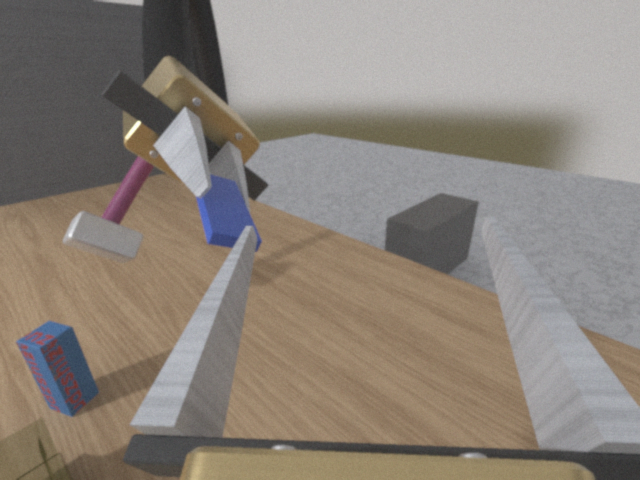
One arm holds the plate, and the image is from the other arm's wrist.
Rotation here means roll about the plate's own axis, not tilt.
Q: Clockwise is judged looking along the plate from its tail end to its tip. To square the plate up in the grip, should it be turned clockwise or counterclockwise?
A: counterclockwise
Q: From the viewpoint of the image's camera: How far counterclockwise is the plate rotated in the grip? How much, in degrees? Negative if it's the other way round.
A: 21
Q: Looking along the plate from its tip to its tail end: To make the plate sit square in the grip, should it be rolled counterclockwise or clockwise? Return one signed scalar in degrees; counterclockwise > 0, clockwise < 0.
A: -21
